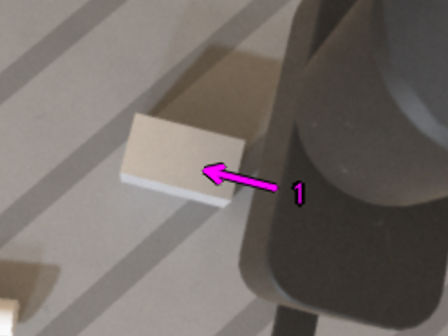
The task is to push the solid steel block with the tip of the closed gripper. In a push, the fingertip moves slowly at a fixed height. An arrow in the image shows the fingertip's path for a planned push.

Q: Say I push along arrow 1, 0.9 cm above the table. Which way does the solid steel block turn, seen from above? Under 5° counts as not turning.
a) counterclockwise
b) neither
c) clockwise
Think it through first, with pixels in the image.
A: The push goes from [274, 187] to [206, 170].
In the image, it goes mostly left.
The center of mass is at [180, 161].
The push's line passes through the center of mass.
Pushing left, through the center of mass, slides it with almost no turn.
Answer: b
